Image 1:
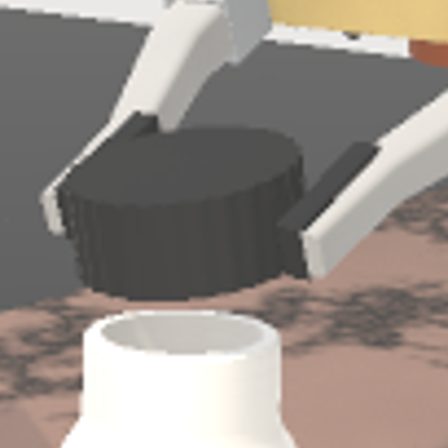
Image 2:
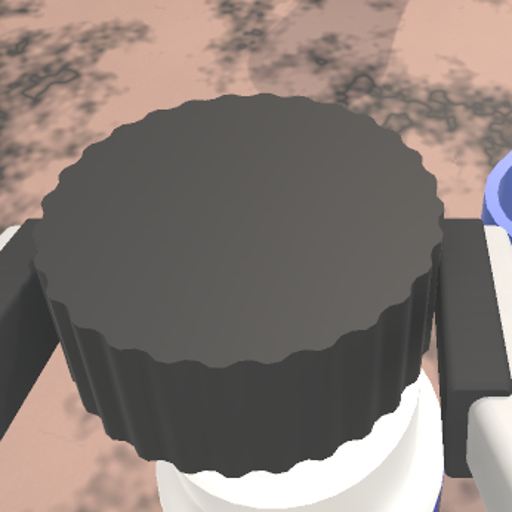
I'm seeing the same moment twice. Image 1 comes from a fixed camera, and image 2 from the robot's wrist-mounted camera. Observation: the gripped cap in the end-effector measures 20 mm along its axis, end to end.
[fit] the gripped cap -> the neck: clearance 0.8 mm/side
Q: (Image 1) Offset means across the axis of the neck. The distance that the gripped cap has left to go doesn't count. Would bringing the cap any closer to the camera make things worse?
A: Yes

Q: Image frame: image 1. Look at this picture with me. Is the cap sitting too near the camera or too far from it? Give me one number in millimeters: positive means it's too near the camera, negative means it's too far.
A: +1.2 mm

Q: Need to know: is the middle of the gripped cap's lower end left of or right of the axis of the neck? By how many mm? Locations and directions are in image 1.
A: 2.2 mm right

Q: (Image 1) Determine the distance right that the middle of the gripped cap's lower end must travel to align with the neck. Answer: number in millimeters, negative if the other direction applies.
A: -2.2

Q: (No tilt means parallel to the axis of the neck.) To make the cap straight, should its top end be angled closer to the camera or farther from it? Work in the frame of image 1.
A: It should be angled farther from the camera.

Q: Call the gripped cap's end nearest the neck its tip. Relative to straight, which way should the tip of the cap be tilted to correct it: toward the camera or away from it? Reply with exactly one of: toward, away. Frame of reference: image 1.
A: toward

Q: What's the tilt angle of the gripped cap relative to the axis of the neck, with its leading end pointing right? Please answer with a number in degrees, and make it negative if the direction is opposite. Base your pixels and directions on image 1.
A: 7.9

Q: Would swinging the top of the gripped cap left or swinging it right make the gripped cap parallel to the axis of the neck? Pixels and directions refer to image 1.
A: right
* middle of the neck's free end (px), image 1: (182, 333)
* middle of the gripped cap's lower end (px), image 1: (194, 258)
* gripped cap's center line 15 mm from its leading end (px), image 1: (185, 189)
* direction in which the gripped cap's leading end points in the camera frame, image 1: [0.16, 0.92, 0.37]
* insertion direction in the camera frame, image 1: [0.01, 0.96, 0.27]
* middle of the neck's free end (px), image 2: (286, 366)
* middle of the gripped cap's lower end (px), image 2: (256, 313)
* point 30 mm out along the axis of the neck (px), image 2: (261, 255)
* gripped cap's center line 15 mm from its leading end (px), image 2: (249, 234)
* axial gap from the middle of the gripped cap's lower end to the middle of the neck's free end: 16.2 mm
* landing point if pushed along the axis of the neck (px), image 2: (270, 368)
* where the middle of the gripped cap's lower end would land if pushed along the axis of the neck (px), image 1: (192, 334)
